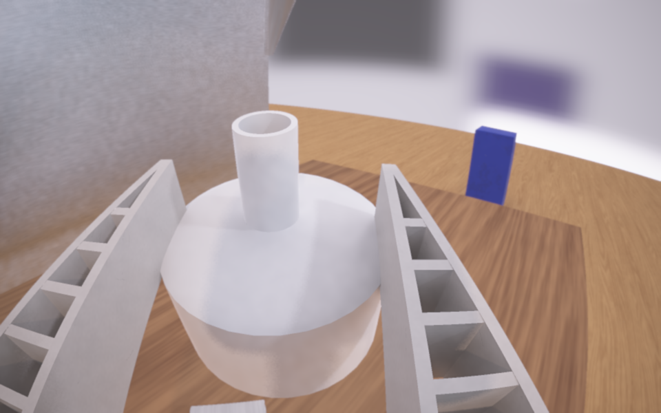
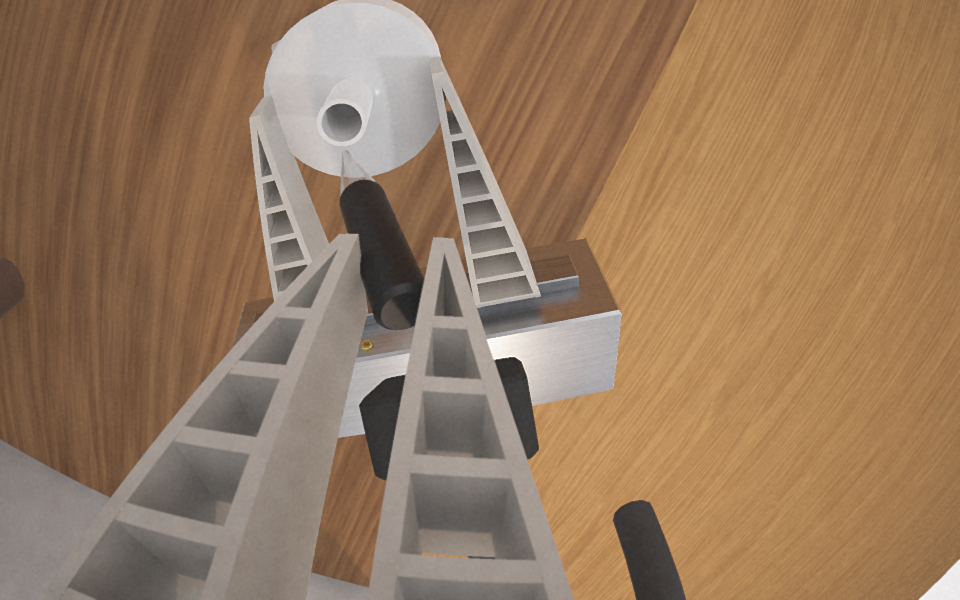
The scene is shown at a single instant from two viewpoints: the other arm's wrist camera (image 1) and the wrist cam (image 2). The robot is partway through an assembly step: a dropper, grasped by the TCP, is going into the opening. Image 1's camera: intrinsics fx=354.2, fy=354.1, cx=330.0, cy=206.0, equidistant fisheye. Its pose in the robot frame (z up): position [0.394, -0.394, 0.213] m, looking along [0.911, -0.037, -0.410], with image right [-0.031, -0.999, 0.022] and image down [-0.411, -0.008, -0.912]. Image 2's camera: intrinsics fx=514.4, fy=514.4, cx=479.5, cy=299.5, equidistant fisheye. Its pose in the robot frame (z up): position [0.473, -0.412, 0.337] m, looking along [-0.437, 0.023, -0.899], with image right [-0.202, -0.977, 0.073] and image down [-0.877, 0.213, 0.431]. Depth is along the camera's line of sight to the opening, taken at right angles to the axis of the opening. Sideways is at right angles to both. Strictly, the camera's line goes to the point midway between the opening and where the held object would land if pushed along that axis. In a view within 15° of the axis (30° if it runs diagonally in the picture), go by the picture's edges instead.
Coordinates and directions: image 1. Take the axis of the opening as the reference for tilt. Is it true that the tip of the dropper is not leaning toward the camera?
Yes

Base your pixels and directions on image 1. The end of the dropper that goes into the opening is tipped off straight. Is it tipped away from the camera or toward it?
away

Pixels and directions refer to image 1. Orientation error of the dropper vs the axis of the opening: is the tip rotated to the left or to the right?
left

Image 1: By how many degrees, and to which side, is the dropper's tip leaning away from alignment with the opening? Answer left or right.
12 degrees, left

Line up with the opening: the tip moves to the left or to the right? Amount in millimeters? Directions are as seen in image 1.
1.3 mm left

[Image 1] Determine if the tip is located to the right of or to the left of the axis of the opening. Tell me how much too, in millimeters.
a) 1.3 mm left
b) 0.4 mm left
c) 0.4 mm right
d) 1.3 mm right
d

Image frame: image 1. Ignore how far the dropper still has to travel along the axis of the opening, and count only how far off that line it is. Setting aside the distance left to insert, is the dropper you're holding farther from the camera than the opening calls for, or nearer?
Nearer

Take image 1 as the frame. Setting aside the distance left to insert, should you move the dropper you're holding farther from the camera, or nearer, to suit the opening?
Farther
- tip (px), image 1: (268, 53)
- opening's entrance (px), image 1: (264, 122)
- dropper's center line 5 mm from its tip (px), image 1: (273, 28)
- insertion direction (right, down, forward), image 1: [-0.03, 0.80, 0.60]
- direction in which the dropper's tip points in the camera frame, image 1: [-0.26, 0.69, 0.68]
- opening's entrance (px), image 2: (341, 122)
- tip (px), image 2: (345, 153)
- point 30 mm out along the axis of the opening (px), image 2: (324, 165)
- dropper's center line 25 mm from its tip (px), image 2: (363, 204)
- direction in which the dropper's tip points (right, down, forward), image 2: [-0.36, -0.64, 0.67]
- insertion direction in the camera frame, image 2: [-0.12, -0.61, 0.78]
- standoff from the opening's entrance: 15.3 mm
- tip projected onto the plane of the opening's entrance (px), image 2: (351, 132)
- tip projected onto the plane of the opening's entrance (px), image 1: (271, 129)
